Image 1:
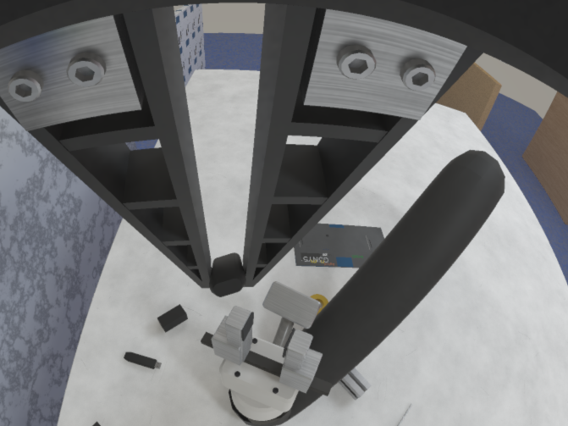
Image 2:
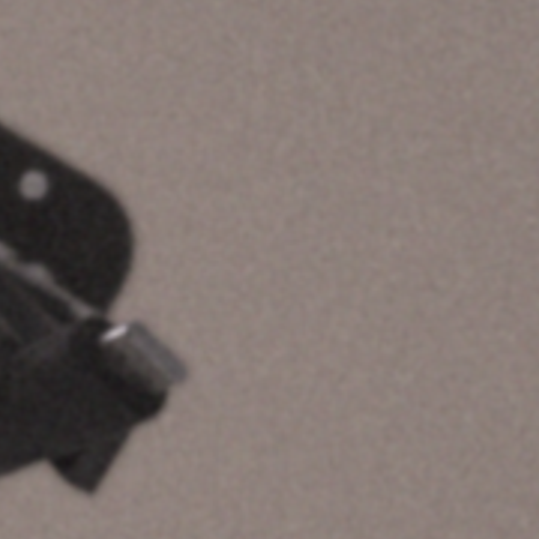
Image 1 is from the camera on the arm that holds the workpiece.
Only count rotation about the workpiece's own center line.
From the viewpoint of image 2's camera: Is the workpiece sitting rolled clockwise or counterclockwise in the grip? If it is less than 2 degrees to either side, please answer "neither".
clockwise
